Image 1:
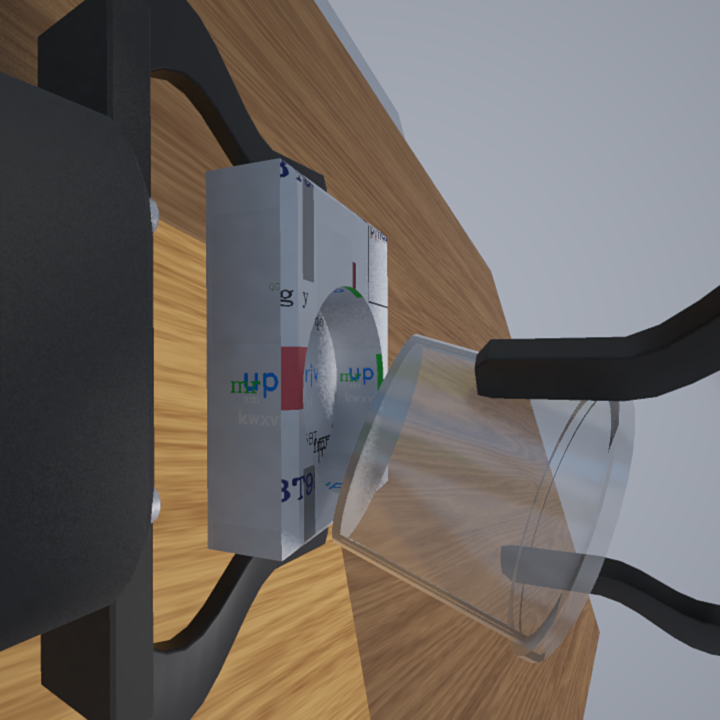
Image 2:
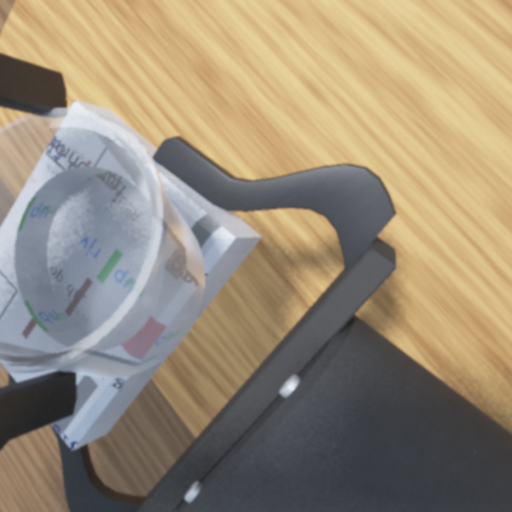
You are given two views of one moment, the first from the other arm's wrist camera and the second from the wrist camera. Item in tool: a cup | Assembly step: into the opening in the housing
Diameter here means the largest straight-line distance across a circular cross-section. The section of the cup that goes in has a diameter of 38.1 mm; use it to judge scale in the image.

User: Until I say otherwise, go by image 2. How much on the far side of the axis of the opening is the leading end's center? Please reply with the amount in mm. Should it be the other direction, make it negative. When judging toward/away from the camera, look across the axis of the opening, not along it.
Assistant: -16

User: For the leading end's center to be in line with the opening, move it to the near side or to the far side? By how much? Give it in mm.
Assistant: 16 mm to the far side

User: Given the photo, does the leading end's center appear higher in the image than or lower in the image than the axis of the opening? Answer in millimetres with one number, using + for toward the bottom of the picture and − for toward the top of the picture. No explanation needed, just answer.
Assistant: 6

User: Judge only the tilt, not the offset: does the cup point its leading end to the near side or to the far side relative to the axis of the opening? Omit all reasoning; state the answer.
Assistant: Far side

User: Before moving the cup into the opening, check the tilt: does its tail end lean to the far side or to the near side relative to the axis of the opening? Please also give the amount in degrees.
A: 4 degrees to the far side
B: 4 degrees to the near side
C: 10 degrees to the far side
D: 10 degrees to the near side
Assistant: D
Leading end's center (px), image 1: (380, 436)
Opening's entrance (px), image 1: (351, 389)
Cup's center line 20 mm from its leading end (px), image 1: (491, 482)
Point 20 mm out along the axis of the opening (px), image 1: (444, 390)
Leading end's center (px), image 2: (114, 284)
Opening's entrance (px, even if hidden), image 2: (83, 259)
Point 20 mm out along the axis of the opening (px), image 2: (26, 263)
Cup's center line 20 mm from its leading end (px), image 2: (69, 255)
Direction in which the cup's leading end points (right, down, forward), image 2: [0.42, 0.32, 0.85]
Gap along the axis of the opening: 12 mm
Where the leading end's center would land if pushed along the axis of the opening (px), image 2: (144, 280)
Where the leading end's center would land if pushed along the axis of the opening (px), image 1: (318, 433)
